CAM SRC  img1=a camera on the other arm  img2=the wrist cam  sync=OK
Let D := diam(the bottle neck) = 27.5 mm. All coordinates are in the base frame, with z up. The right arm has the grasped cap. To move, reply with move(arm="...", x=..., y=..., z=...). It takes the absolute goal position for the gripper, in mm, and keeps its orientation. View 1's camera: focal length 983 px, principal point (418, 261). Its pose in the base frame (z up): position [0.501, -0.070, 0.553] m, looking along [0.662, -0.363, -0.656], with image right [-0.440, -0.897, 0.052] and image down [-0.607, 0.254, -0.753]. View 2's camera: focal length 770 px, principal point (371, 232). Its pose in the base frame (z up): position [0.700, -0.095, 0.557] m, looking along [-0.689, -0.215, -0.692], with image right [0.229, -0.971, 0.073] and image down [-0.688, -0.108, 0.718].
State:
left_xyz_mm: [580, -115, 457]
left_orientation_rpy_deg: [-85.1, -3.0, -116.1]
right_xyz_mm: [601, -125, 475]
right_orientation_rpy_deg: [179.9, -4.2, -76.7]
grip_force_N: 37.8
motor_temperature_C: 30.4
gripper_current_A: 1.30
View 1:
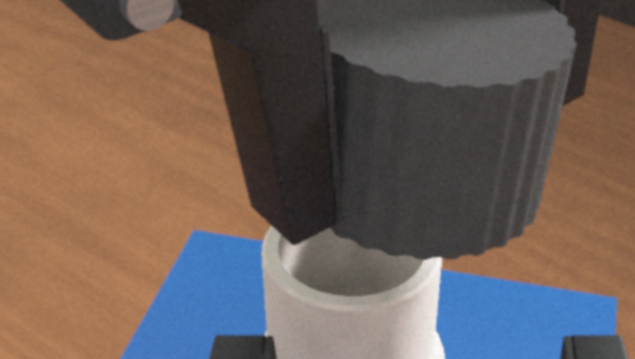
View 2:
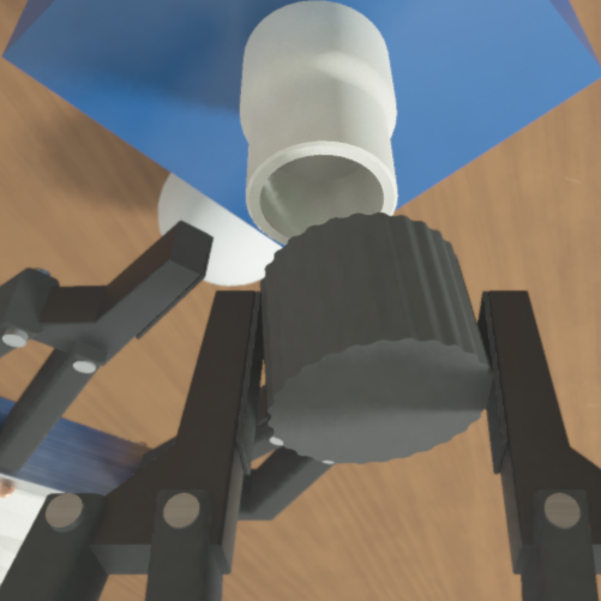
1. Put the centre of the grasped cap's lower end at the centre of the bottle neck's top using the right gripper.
move(arm="right", x=607, y=-118, z=461)
